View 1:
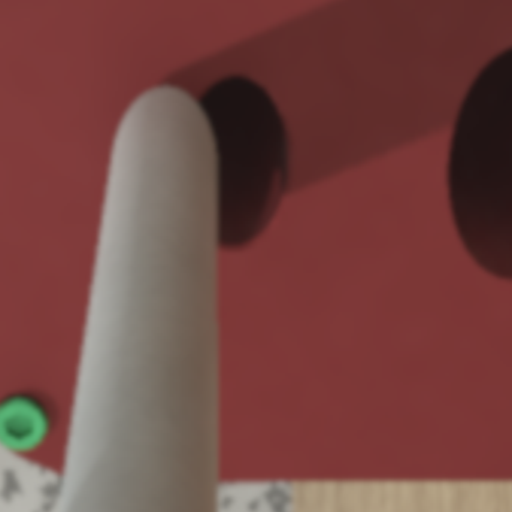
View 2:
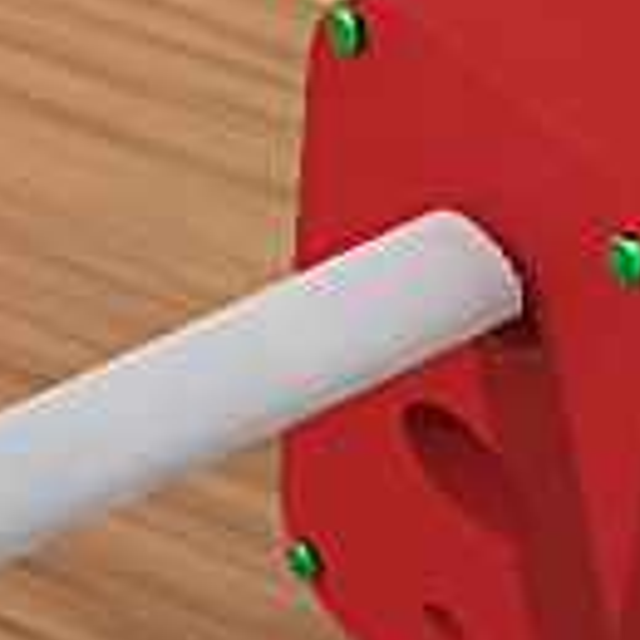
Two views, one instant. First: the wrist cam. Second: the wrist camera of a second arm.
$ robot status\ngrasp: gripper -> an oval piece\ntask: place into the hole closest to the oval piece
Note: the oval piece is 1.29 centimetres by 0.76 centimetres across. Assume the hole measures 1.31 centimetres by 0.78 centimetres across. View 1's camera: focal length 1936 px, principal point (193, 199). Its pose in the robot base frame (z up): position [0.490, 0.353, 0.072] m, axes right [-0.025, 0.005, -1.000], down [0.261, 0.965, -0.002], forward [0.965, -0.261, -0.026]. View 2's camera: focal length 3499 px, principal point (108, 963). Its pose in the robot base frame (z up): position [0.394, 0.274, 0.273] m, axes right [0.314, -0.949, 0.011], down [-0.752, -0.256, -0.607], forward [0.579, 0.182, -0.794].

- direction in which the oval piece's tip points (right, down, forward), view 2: [0.81, -0.44, 0.39]
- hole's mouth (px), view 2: (488, 298)
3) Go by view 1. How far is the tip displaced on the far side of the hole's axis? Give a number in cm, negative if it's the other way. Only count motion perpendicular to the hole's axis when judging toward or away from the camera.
-0.06
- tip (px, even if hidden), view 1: (164, 170)
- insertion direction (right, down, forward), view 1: [-0.02, -0.34, 0.94]
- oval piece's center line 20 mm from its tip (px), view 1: (156, 278)
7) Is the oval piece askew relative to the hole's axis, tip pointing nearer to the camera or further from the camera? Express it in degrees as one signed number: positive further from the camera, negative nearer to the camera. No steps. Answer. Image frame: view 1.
0
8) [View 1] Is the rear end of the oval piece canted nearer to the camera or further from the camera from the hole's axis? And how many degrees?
0°
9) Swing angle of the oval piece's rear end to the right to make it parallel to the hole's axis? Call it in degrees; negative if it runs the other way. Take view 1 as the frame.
2
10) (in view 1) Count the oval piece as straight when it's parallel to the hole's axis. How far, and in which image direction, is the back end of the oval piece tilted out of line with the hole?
2° to the left
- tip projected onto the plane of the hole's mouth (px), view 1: (164, 162)
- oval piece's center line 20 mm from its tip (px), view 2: (296, 348)
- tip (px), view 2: (478, 261)
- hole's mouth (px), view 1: (235, 163)
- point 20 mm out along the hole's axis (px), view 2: (309, 392)
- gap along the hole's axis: 0.18 cm
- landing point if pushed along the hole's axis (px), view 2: (494, 253)
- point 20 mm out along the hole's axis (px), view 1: (249, 265)
